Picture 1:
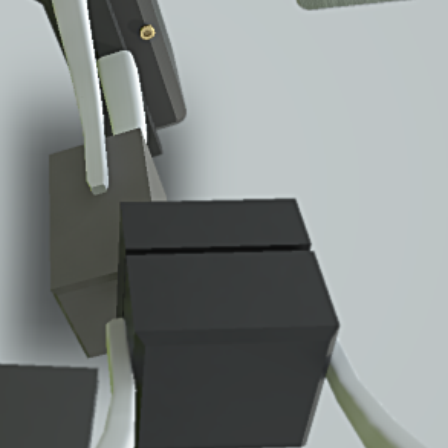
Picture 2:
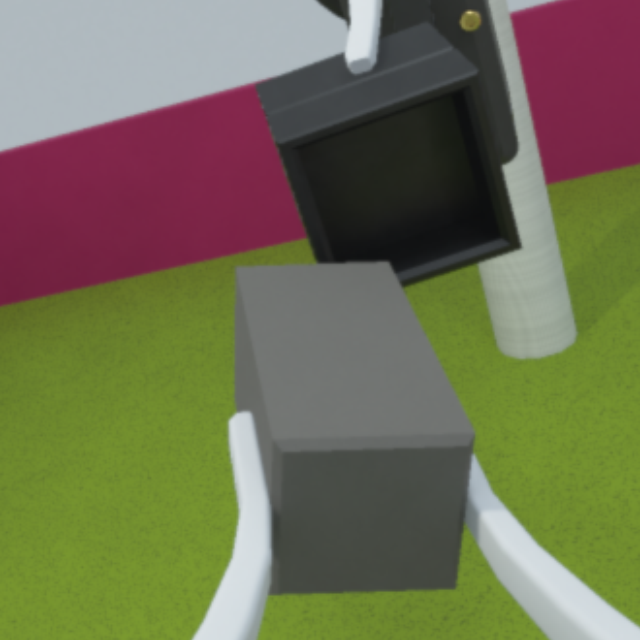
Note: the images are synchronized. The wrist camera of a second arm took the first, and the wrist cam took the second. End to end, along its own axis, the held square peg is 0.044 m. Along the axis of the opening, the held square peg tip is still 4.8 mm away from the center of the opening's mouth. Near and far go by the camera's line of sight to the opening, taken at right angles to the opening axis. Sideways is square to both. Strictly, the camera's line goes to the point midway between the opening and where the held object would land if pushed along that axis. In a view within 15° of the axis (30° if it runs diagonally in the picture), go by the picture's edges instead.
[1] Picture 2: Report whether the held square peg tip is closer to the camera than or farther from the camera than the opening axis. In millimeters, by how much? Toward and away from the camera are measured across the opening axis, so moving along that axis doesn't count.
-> 11 mm farther
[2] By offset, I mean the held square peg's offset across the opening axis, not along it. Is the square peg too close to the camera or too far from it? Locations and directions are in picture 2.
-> Too far
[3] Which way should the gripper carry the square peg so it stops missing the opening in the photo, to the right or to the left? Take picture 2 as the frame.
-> It should carry it to the right.
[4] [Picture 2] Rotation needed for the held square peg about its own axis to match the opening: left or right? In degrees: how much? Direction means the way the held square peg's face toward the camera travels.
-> 19.0° left
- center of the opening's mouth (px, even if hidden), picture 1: (200, 261)
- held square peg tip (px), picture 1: (122, 315)
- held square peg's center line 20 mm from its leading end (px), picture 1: (115, 244)
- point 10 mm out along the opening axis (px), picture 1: (192, 223)
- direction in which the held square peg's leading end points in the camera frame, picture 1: [0.04, 0.64, -0.77]
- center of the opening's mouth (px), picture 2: (403, 197)
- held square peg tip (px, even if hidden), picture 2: (308, 327)
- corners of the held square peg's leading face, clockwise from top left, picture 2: (241, 269), (379, 265), (371, 383), (240, 387)
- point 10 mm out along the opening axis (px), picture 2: (420, 225)
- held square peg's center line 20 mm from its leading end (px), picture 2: (331, 402)
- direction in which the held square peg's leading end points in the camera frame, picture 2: [-0.01, -0.43, 0.90]
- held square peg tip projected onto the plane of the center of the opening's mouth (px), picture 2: (303, 312)
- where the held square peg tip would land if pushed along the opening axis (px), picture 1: (124, 334)
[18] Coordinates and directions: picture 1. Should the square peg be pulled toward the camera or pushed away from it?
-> pulled
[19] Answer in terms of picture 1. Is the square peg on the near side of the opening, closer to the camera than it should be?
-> No
